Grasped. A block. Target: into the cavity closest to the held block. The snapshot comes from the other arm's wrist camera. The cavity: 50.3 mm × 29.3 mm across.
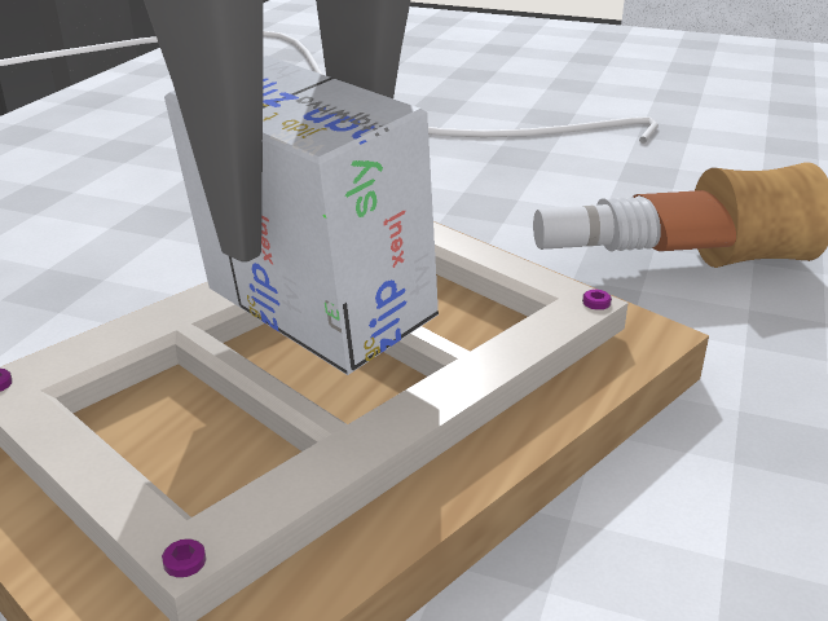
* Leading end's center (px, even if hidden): (320, 304)
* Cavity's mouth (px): (320, 340)
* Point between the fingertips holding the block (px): (305, 226)
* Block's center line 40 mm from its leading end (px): (295, 137)
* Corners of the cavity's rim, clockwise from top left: (203, 323), (299, 280), (445, 358), (347, 416)
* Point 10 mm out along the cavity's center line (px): (318, 302)
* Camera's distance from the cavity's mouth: 20.7 cm
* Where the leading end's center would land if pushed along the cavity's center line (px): (322, 344)
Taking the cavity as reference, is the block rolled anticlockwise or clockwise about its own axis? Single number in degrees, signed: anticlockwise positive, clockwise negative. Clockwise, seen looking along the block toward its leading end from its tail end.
0
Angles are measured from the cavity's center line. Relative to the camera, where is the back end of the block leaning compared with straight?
Toward the camera
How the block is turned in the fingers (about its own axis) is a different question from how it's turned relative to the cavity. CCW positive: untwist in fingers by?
+6°
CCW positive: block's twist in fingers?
-6°
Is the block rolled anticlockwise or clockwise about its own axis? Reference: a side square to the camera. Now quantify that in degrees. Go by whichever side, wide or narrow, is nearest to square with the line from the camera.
Anticlockwise, 36°
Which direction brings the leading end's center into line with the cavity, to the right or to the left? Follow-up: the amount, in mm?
Left, 0.4 mm
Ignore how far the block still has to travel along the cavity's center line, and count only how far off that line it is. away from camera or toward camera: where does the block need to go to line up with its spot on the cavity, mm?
away from camera, 1.6 mm
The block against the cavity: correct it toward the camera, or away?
away
